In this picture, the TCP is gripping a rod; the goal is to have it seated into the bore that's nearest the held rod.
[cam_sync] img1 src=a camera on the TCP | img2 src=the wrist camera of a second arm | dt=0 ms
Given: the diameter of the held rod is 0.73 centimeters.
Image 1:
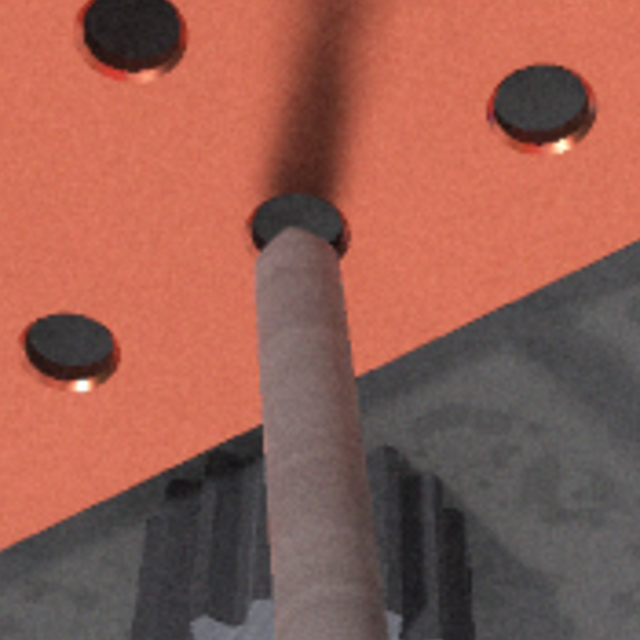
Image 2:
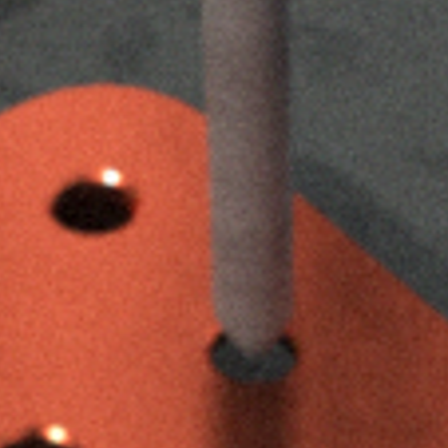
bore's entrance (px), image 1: (296, 235)
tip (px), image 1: (293, 239)
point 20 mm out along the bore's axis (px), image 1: (289, 404)
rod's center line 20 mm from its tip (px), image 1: (309, 398)
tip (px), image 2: (255, 346)
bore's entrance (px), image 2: (253, 347)
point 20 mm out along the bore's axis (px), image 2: (262, 182)
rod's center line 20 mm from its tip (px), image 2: (250, 168)
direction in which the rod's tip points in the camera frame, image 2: [0.03, 0.76, 0.64]
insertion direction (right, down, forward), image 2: [-0.02, 0.71, 0.71]
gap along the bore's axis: 0.3 mm
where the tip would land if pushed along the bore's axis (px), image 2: (254, 349)
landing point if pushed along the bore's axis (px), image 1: (294, 236)

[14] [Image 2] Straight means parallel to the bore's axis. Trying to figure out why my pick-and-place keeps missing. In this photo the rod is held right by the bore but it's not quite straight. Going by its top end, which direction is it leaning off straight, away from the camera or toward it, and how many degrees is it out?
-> Away from the camera, 5°

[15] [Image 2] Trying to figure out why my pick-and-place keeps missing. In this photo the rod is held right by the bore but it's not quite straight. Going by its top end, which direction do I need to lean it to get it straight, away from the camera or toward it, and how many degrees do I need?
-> Toward the camera, 5°

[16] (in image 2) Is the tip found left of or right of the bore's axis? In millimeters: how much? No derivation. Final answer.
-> 0.1 mm right

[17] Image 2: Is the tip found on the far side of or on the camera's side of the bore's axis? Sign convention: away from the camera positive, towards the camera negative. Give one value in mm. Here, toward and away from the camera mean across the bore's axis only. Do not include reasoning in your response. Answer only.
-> -0.2
